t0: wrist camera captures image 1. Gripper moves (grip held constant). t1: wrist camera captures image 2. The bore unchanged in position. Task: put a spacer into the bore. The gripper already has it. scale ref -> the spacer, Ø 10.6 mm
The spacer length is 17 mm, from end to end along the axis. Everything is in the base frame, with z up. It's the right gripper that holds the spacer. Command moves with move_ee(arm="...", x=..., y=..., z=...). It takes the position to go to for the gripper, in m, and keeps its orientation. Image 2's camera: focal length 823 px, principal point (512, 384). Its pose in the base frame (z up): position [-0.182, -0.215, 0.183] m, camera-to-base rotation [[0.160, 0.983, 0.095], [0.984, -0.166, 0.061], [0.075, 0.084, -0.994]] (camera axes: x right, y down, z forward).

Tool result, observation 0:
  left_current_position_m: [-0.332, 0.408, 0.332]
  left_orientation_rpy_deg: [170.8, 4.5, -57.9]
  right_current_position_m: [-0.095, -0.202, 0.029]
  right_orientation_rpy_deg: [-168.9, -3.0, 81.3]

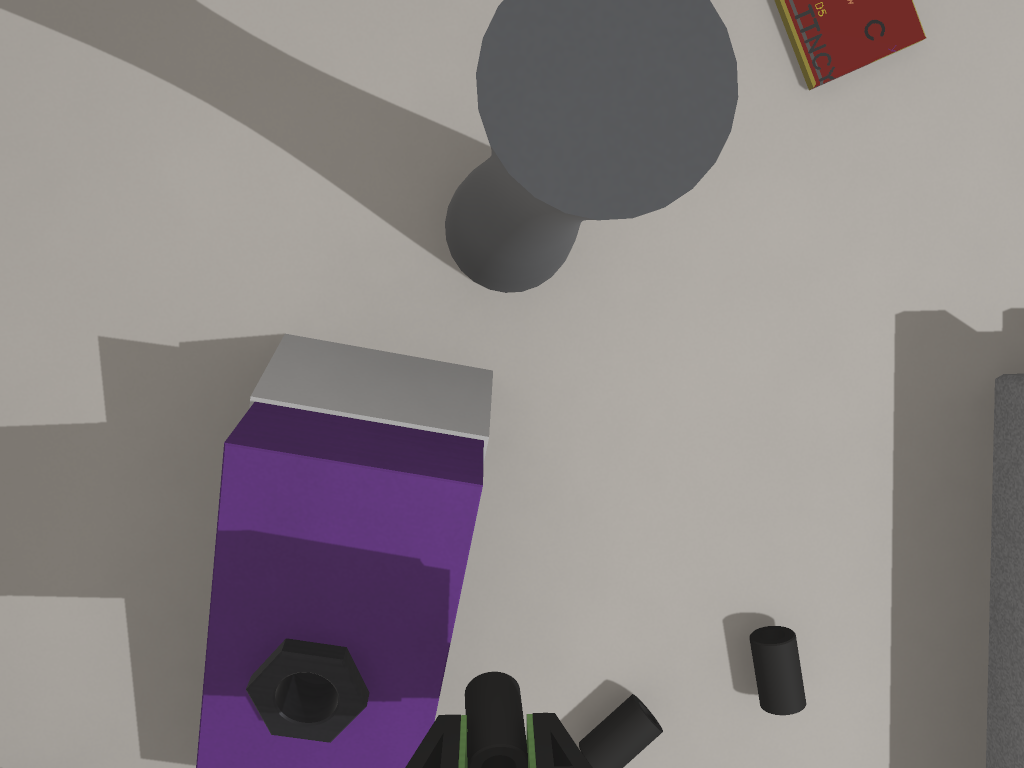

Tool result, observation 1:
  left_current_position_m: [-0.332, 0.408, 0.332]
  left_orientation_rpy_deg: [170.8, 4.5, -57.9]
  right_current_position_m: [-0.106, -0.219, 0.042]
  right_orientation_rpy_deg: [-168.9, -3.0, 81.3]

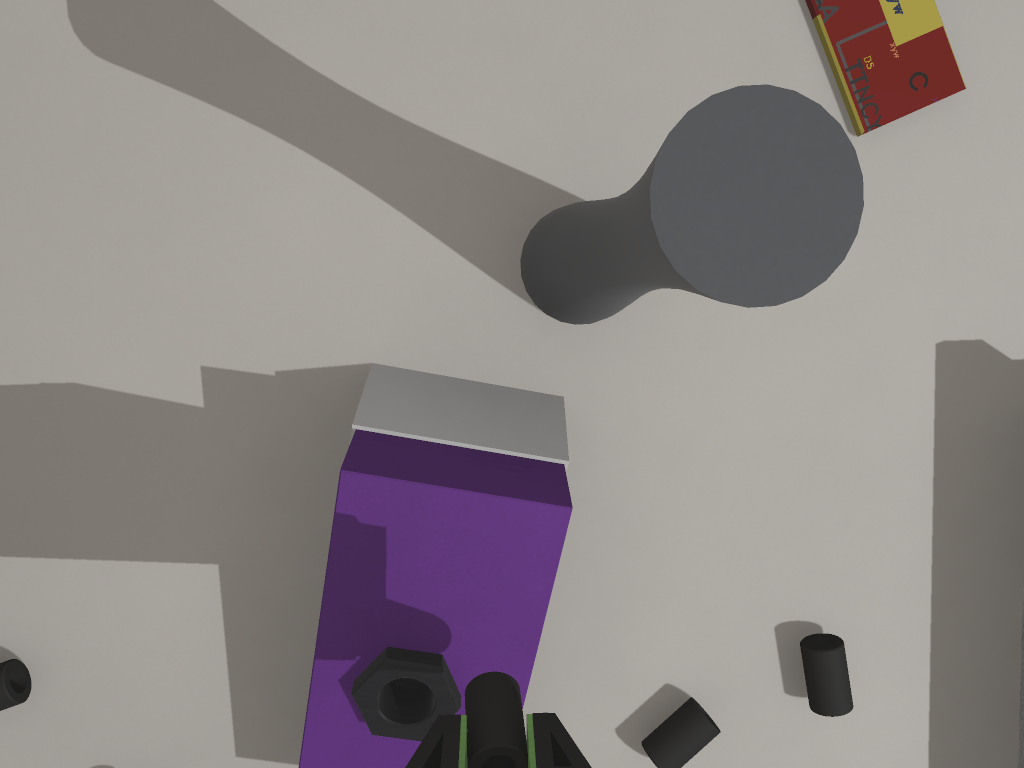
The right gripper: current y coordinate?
-0.219
